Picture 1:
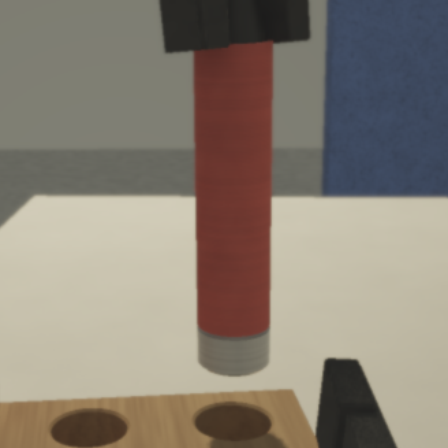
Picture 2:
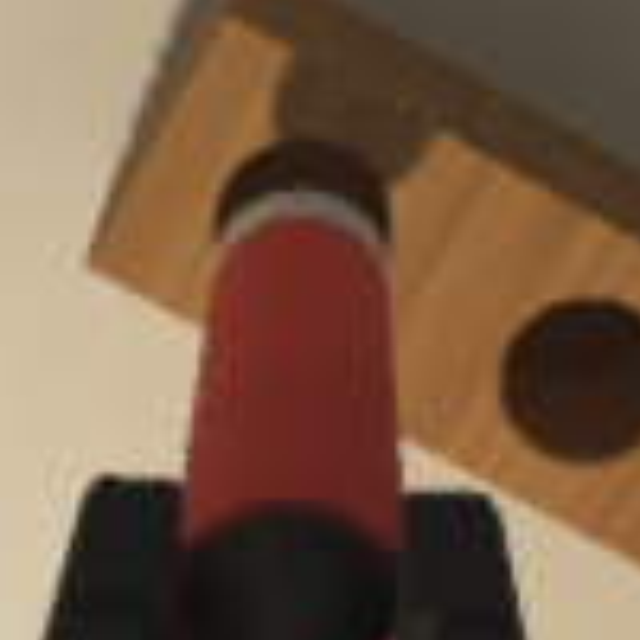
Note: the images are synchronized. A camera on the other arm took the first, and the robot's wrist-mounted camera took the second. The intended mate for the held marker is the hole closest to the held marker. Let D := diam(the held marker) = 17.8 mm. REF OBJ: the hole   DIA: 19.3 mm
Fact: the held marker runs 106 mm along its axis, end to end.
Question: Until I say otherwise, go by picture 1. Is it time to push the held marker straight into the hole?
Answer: Yes. It's lined up and straight, so slide it straight in.
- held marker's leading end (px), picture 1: [233, 362]
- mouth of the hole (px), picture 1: [232, 420]
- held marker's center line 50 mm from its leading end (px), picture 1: [233, 163]
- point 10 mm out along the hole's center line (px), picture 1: [232, 383]
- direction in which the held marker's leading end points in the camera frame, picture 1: [0.04, 0.96, 0.28]
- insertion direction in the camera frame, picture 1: [0.04, 0.96, 0.28]
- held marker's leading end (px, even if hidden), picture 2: [300, 270]
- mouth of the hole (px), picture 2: [304, 225]
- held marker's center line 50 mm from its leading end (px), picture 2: [293, 461]
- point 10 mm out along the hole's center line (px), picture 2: [303, 253]
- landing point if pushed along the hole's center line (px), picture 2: [302, 225]
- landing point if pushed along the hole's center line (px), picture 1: [233, 420]

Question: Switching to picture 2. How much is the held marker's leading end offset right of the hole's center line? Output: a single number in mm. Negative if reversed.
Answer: 0

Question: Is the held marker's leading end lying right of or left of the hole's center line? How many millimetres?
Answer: 0 mm

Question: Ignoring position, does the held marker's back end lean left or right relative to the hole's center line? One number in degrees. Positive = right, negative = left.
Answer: 0
